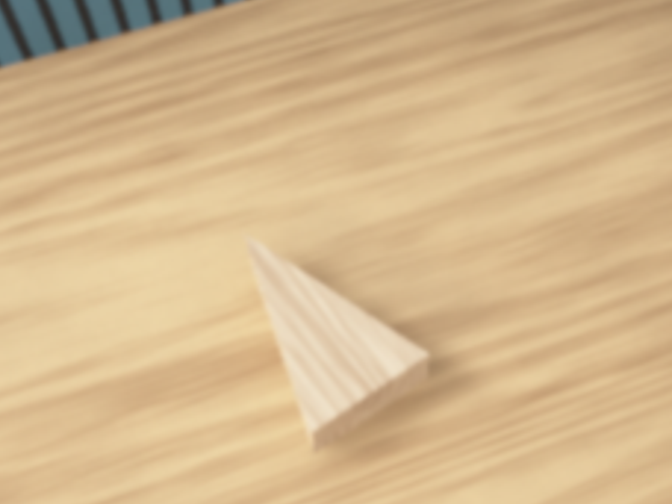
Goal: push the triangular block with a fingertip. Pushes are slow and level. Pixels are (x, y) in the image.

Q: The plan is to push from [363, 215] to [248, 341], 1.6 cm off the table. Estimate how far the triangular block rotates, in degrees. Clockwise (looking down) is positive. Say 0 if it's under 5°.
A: -52
